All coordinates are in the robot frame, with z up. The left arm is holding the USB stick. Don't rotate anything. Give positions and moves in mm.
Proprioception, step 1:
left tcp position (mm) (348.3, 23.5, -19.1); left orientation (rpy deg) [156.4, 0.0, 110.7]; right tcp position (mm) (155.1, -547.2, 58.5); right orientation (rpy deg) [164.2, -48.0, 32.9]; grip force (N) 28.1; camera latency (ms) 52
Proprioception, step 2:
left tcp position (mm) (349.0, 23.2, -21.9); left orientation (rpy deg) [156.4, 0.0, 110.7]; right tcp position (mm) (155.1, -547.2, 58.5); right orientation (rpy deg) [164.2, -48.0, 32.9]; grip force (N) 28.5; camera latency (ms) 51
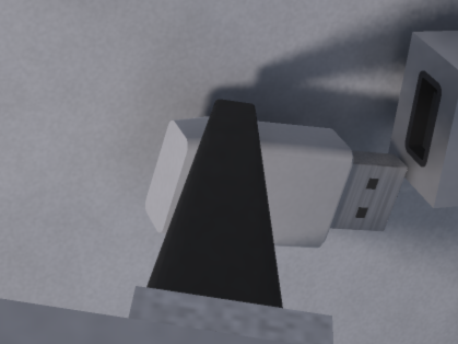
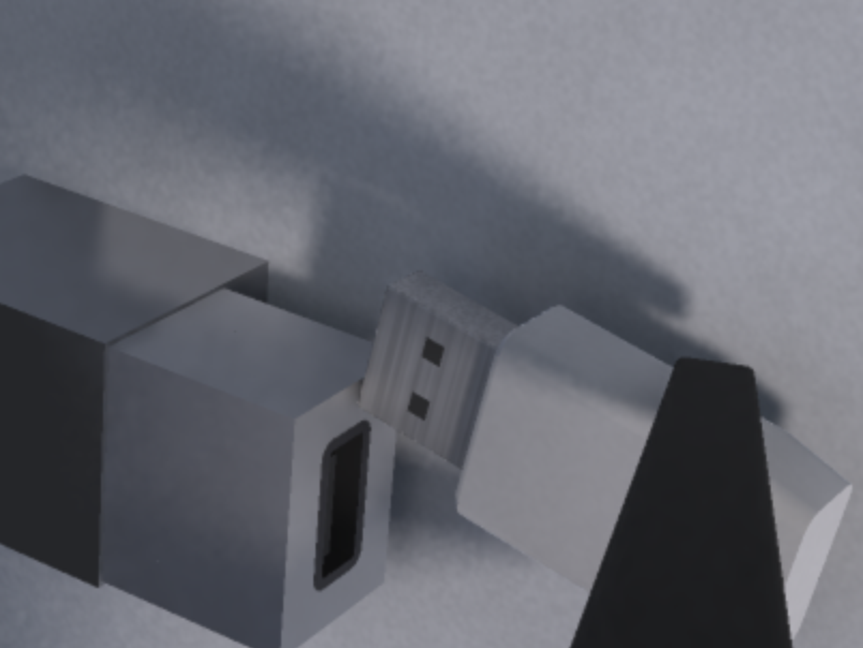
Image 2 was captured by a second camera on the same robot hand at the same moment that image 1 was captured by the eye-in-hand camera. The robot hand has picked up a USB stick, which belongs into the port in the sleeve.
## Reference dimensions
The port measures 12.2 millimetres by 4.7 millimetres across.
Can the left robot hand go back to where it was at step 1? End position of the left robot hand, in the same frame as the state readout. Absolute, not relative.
(348.3, 23.5, -19.1)
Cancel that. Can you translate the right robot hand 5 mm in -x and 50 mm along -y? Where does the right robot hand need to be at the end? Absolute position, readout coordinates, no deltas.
(150.1, -597.2, 58.5)
